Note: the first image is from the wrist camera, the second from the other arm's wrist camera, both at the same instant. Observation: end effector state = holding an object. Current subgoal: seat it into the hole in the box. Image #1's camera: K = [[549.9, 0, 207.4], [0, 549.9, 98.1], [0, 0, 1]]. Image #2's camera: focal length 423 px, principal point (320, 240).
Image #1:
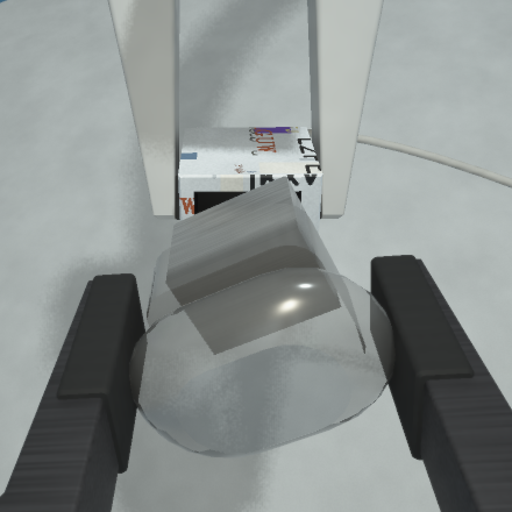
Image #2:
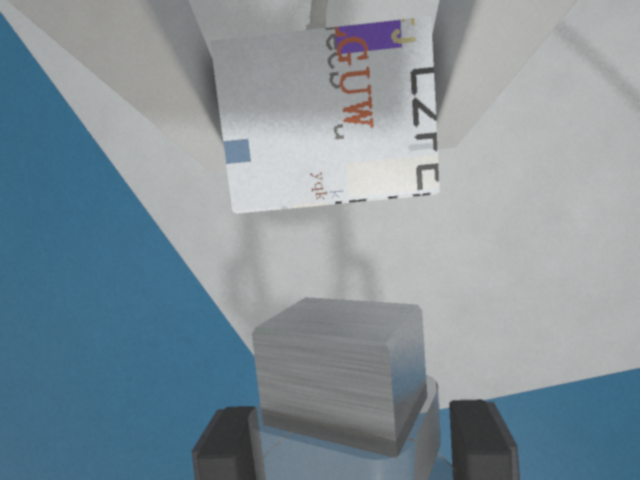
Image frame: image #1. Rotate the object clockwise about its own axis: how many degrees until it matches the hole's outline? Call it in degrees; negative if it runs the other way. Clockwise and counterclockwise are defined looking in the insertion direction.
26.6
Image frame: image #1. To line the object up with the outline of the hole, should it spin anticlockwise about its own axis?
no
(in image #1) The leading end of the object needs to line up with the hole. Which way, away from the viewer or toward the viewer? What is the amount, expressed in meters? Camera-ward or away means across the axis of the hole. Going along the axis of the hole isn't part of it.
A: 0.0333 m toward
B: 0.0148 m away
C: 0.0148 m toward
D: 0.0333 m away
B
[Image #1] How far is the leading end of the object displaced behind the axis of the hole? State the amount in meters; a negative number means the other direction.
-0.0148
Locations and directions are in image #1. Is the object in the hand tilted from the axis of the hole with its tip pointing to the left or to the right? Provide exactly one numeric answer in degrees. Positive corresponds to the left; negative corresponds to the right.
0.0
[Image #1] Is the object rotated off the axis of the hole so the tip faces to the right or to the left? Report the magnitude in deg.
0.0°
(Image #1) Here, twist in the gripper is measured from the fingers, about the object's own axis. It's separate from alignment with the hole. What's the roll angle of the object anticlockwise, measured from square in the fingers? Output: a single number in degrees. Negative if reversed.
21.9
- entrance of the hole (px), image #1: (247, 225)
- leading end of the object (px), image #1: (249, 232)
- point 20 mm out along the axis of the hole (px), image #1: (250, 268)
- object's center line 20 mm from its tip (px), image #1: (253, 286)
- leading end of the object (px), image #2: (338, 315)
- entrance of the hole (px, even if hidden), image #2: (331, 199)
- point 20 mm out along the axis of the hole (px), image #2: (338, 278)
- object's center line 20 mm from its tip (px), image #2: (346, 400)
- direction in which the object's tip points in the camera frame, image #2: [-0.10, -0.98, -0.16]
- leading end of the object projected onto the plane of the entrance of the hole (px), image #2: (328, 204)
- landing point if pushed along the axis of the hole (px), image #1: (245, 182)
